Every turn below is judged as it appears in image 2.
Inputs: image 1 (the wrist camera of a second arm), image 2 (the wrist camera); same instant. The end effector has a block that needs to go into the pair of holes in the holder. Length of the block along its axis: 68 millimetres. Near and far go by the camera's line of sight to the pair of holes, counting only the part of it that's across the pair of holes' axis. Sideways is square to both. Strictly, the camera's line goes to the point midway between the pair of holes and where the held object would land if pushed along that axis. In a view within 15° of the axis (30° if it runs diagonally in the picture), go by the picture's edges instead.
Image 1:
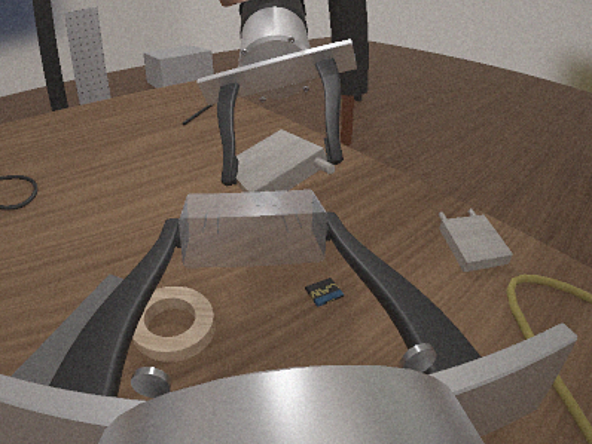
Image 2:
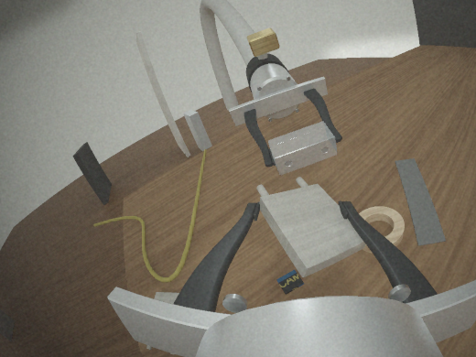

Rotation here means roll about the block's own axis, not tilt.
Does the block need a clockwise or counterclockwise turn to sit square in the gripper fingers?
Counterclockwise

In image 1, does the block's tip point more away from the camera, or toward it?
Toward

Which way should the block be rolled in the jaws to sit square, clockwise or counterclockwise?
Counterclockwise

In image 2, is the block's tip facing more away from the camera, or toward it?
Away
